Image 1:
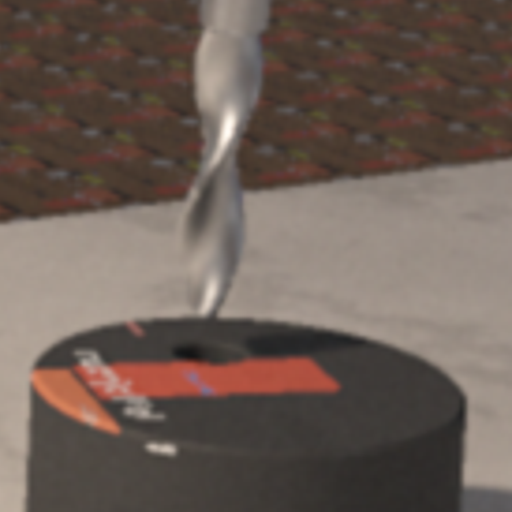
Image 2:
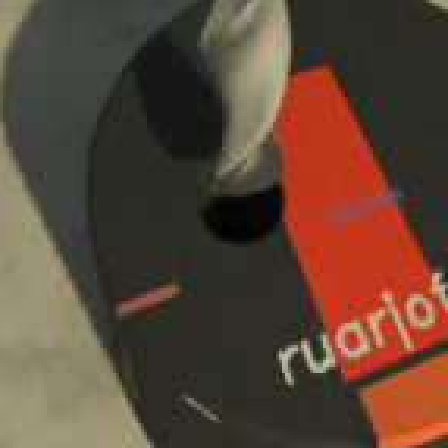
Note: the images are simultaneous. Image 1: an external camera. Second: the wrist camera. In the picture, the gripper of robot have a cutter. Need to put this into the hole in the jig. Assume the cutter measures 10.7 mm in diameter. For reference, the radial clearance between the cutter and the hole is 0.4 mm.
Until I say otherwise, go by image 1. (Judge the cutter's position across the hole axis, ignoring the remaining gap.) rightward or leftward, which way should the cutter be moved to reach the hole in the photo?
rightward
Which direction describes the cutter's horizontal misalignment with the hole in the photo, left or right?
Left
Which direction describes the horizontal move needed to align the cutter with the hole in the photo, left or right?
Right
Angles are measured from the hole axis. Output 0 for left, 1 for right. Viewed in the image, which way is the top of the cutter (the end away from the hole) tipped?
1
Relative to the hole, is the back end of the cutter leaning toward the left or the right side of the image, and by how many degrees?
Toward the right side, 2.9 degrees
